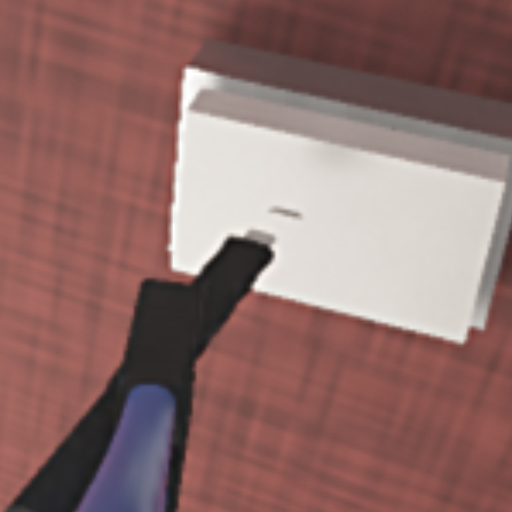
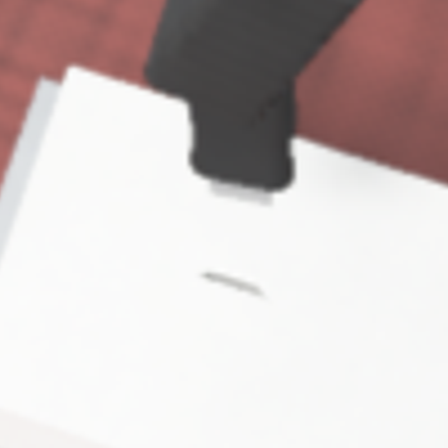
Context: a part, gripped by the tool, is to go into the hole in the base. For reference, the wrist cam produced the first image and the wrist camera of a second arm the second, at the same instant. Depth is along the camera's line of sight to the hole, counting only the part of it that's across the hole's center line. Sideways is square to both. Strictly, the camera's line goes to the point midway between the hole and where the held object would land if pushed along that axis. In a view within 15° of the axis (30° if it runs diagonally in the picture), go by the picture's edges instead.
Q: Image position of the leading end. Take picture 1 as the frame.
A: (262, 232)

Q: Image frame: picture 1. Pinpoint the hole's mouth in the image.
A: (286, 212)

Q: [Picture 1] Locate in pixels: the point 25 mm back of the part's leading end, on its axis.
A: (192, 321)

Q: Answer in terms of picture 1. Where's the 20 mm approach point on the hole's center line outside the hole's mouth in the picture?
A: (254, 282)

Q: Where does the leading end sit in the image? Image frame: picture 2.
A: (241, 197)

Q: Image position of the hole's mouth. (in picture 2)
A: (235, 282)

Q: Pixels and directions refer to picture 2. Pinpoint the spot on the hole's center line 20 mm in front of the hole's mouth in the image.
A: (274, 170)

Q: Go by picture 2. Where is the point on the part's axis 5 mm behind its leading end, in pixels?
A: (241, 165)

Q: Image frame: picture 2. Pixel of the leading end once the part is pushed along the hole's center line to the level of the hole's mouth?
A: (223, 252)

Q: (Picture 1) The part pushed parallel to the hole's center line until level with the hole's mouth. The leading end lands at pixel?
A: (278, 199)

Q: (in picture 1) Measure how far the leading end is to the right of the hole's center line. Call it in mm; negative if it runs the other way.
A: -2

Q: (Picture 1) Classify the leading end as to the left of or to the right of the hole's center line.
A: left

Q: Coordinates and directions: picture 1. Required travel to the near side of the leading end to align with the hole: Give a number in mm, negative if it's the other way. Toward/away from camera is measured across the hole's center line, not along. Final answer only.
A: -2

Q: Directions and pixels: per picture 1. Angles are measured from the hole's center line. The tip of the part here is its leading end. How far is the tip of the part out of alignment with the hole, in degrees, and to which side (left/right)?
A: 8 degrees, right

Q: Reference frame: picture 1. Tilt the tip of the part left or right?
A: Left
